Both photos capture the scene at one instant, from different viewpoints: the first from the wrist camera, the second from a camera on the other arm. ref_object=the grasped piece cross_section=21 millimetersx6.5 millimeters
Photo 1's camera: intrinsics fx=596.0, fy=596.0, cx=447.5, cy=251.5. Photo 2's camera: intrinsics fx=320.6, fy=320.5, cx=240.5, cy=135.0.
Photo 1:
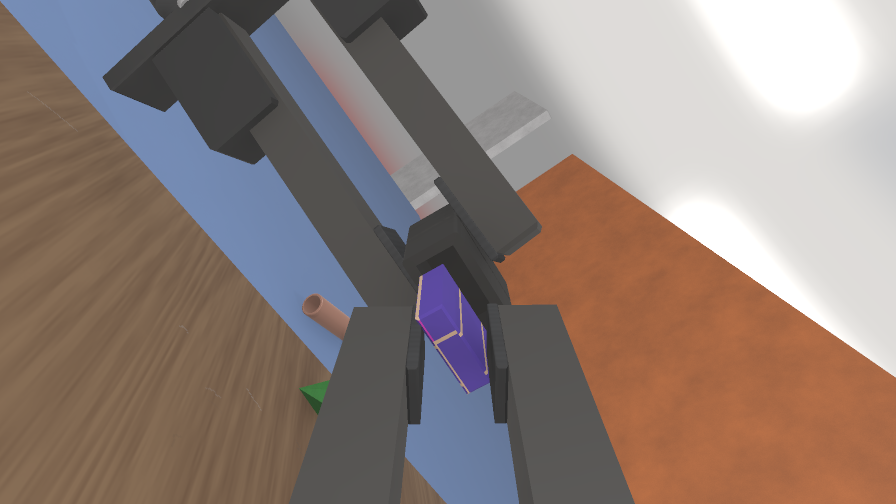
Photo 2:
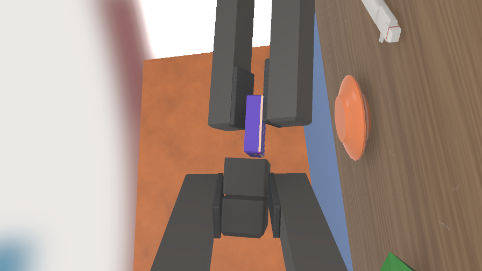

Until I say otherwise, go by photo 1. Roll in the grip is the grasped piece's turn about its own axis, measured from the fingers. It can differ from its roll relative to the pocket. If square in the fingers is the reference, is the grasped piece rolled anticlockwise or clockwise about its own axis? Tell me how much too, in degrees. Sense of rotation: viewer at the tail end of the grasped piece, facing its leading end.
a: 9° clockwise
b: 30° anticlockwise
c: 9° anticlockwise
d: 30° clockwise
b
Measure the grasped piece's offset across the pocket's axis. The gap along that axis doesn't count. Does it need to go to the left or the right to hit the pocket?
right
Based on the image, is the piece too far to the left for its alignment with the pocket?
Yes
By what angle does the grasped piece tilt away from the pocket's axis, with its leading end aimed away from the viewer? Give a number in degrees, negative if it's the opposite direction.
0
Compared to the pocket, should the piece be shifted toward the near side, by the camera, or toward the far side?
Toward the near side, 0.8 mm.
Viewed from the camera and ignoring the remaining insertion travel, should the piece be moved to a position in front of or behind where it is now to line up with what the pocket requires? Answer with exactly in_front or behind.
in_front
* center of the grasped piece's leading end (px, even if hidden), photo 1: x=453, y=303
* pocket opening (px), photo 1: x=460, y=296
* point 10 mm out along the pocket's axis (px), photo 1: x=461, y=314
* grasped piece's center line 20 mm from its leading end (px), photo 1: x=454, y=345
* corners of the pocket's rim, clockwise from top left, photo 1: x=415, y=265, x=453, y=245, x=503, y=325, x=467, y=344
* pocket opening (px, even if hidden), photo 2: x=249, y=161
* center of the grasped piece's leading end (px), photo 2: x=254, y=155
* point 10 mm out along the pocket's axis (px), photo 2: x=251, y=137
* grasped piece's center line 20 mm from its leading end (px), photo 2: x=257, y=107
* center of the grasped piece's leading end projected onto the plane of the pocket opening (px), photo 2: x=254, y=161
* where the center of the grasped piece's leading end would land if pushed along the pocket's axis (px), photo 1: x=453, y=299
